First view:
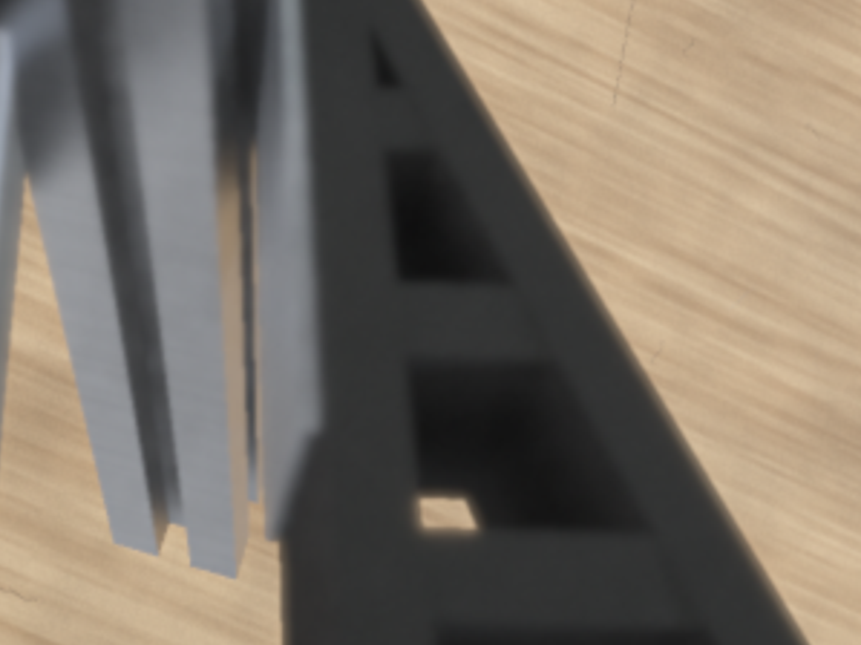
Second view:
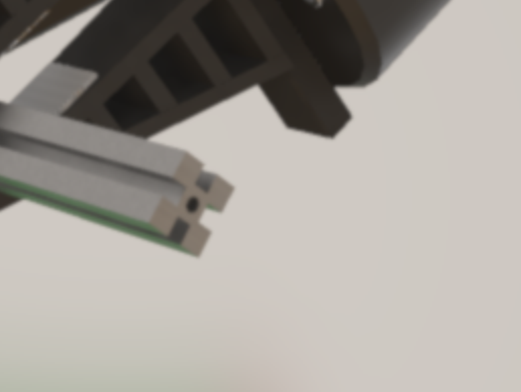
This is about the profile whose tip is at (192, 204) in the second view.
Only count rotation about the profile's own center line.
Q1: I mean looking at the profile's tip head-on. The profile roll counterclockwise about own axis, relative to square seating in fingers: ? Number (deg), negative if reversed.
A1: +17
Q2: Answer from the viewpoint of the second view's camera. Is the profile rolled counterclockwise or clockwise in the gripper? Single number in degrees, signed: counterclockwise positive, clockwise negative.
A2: +17
